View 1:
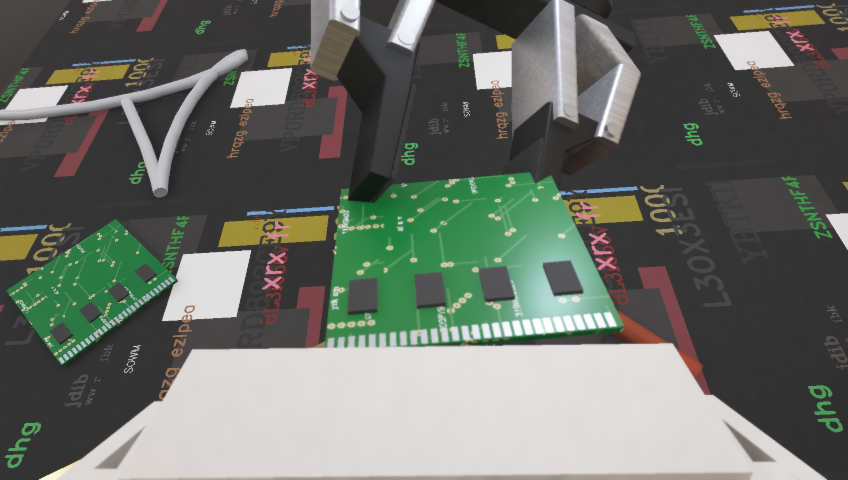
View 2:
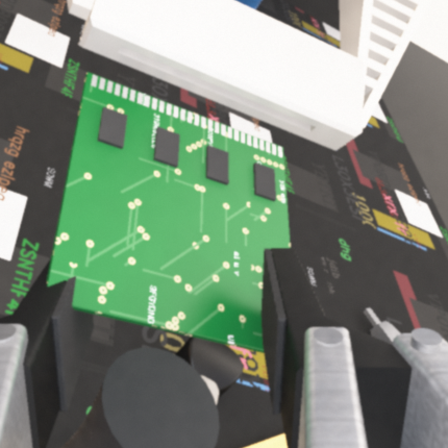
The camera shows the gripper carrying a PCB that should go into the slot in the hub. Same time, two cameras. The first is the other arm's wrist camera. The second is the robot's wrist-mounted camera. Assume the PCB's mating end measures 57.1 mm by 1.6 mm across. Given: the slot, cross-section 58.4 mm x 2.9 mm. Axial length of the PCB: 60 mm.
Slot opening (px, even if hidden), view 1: (439, 367)
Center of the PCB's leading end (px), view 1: (474, 343)
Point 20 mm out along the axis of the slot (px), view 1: (437, 303)
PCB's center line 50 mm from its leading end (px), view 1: (448, 201)
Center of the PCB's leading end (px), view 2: (190, 113)
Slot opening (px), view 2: (221, 91)
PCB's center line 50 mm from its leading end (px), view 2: (182, 288)
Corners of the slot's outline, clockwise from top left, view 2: (121, 45), (316, 127), (310, 131), (117, 52)
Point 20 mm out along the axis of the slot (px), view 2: (211, 154)
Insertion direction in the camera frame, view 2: [0.15, -0.87, 0.47]
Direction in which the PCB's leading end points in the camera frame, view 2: [0.03, -0.81, 0.58]
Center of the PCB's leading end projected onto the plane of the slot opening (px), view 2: (195, 85)
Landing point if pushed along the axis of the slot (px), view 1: (478, 375)

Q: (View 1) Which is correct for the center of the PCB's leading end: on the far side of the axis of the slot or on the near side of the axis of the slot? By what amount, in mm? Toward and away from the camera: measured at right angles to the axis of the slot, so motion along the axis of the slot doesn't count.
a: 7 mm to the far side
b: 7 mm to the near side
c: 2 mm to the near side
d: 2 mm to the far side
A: d

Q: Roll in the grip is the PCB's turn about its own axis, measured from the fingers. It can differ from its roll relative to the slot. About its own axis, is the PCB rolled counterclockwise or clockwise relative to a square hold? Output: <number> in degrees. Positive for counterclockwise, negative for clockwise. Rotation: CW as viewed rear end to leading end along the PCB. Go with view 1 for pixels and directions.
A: -28.7

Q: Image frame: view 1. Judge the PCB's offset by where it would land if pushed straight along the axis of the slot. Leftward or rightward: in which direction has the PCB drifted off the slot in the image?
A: Rightward

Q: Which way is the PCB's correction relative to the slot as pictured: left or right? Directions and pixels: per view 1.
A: Left

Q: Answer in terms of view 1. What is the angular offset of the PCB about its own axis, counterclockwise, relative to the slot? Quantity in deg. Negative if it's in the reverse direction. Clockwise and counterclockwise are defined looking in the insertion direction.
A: -3.0

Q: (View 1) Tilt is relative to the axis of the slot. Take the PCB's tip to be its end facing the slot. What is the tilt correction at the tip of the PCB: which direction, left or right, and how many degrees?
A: Left, 2.9°

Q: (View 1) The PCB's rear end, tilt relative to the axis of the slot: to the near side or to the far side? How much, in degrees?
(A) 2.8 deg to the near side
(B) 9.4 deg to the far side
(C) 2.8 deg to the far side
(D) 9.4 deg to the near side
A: D

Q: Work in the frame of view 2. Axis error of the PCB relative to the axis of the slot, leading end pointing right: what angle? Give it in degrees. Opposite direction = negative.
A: -6.4

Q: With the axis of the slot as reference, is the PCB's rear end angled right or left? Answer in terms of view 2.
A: Right
